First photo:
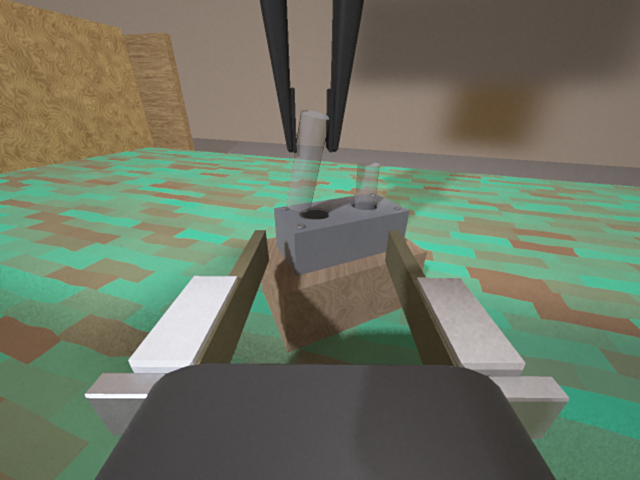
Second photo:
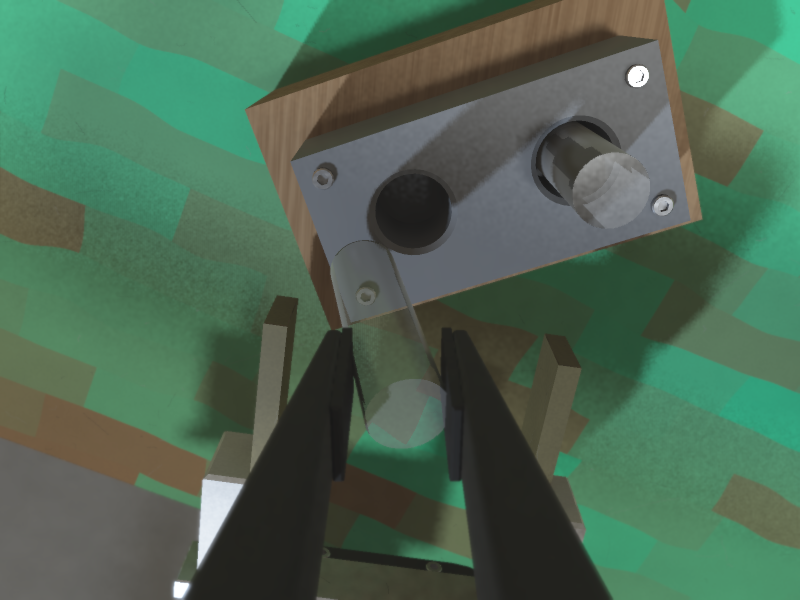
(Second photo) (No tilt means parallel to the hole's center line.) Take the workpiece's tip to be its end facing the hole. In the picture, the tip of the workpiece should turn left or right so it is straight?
right

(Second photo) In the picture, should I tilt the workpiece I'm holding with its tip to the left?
No

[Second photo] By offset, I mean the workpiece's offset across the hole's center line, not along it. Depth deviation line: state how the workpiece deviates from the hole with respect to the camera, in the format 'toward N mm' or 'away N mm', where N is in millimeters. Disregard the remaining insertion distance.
away 10.0 mm

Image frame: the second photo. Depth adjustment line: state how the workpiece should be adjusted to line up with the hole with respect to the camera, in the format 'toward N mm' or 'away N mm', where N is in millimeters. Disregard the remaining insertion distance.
toward 10.0 mm

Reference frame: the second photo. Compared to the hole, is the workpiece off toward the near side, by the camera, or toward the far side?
Toward the far side, 10.0 mm.

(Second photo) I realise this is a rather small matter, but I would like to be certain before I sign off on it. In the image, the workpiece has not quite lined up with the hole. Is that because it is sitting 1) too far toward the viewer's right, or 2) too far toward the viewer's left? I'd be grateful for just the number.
2

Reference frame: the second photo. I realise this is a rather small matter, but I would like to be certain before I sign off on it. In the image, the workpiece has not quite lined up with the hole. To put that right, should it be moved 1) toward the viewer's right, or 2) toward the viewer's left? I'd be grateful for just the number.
1

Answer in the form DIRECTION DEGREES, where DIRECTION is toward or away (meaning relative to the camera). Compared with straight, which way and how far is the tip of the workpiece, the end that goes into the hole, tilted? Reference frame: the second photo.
toward 9
